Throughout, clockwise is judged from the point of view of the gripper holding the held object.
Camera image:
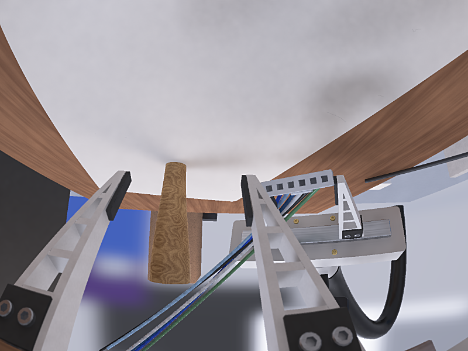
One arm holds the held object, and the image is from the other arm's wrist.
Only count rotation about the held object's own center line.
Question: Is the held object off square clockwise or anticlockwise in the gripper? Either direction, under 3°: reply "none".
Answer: clockwise
